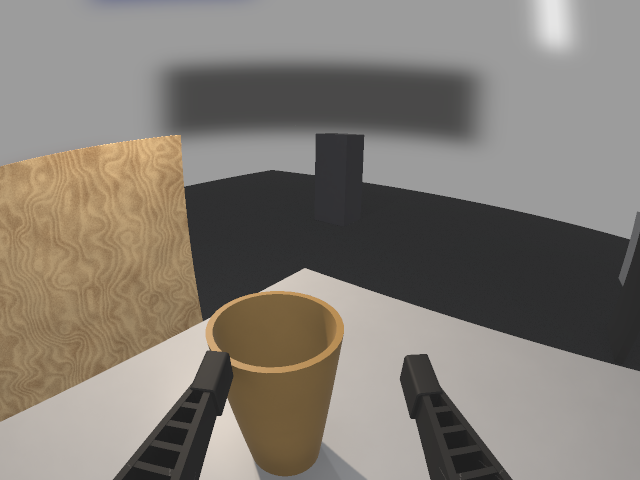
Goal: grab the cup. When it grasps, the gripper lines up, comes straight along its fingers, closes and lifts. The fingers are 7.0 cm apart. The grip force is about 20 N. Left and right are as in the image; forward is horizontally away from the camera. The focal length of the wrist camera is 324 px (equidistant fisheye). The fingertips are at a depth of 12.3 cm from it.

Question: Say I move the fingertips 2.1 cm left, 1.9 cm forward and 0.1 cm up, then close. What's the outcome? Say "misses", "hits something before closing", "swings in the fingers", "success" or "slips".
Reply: success

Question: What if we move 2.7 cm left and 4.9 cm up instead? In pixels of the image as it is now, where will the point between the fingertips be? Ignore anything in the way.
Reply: [238, 256]

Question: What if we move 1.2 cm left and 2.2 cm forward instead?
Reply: [290, 335]

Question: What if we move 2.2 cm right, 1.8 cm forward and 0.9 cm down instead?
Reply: [364, 356]

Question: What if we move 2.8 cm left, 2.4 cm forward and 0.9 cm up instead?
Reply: [256, 315]

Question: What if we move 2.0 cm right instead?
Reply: [366, 369]

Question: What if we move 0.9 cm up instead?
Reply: [316, 352]

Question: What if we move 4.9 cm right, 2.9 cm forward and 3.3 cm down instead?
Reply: [406, 374]

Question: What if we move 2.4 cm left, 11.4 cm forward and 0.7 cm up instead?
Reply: [284, 247]
